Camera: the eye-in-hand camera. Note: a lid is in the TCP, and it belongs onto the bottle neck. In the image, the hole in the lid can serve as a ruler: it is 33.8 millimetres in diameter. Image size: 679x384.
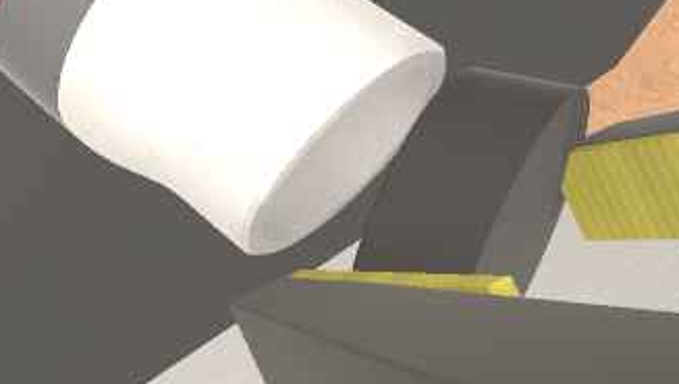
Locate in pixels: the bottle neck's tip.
[345, 159]
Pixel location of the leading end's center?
[414, 219]
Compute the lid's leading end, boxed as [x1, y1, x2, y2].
[341, 67, 482, 359]
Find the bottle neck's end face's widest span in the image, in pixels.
274
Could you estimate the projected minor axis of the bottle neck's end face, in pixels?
74
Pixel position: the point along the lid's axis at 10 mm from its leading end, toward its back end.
[507, 246]
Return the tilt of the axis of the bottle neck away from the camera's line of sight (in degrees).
74
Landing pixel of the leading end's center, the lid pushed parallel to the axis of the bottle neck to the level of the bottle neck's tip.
[351, 171]
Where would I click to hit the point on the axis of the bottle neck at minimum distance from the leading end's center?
[411, 208]
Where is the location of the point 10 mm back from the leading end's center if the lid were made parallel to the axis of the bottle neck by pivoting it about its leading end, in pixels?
[487, 273]
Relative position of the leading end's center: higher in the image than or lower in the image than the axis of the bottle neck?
Lower
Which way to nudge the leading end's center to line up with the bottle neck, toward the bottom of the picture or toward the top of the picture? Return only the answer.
Up
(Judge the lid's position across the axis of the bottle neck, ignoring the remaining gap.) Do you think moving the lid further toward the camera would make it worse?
No
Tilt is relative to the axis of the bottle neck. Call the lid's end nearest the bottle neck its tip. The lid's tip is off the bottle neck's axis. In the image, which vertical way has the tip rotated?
Down
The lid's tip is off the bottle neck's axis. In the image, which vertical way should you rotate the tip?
Up
